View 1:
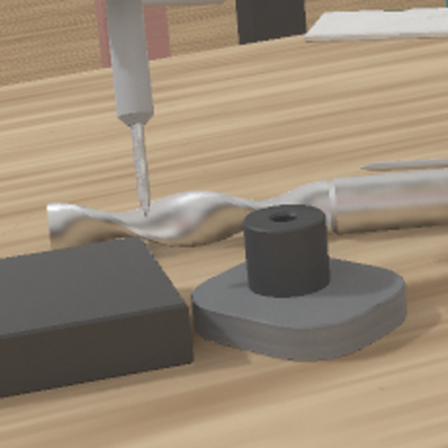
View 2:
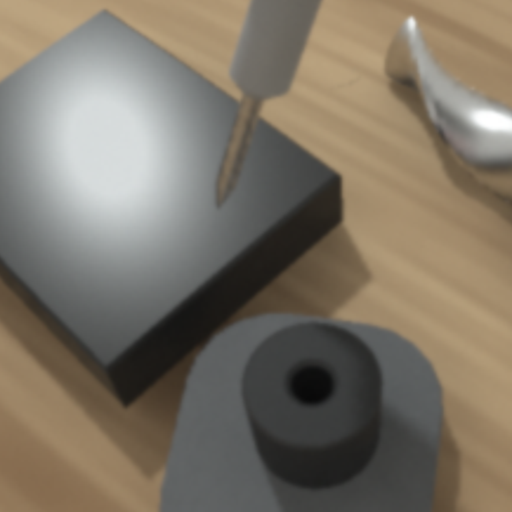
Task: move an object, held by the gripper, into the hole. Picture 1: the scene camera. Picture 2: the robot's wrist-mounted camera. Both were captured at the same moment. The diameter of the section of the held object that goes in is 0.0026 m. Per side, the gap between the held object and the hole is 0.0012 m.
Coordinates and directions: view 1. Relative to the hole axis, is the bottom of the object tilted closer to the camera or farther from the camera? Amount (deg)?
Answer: closer, 25°
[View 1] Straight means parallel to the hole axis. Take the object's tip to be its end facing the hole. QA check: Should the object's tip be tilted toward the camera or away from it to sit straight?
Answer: The tip should be tilted 25° away from the camera.
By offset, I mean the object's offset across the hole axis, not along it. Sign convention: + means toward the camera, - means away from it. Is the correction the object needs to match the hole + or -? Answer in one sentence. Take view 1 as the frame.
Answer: The correction is +.
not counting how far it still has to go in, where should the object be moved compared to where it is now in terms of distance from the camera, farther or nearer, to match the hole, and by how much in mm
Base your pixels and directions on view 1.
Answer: nearer, 3.1 mm
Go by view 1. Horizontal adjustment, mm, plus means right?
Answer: 26.7 mm
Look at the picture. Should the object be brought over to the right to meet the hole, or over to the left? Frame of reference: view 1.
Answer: right
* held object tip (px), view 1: [146, 217]
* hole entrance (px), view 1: [284, 216]
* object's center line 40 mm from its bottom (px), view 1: [125, 14]
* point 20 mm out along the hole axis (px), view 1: [276, 116]
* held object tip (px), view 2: [218, 207]
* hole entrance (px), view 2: [311, 382]
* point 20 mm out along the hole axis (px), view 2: [302, 291]
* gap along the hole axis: 1.5 mm
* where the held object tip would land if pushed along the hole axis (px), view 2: [219, 214]
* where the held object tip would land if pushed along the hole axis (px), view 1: [147, 224]
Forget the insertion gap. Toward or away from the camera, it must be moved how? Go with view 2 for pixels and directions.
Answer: Toward the camera
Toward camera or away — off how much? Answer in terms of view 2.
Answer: 25.8 mm away from the camera.
